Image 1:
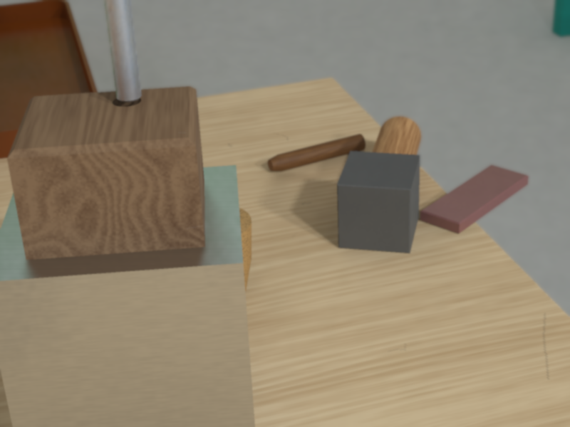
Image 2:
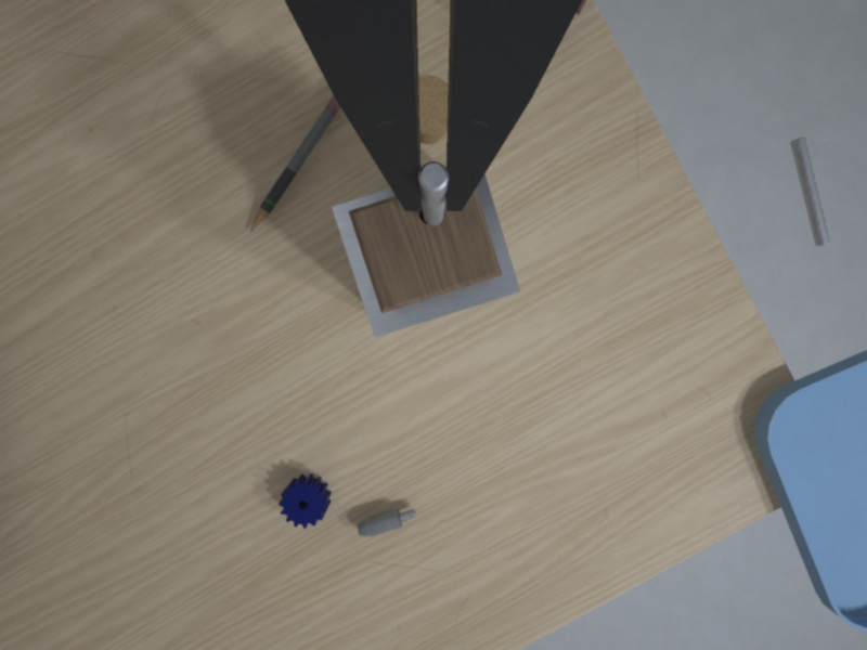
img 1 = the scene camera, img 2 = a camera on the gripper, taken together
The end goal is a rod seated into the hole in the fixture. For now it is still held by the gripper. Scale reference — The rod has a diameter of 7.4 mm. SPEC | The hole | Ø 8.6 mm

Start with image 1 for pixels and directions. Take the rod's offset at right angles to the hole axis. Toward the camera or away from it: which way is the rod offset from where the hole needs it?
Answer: Toward

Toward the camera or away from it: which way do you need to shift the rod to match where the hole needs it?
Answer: Away

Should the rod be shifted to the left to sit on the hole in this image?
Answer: Yes

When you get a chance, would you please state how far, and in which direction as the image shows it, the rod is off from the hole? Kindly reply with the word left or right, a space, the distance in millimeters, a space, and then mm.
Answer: right 0.8 mm

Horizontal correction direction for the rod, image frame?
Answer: left
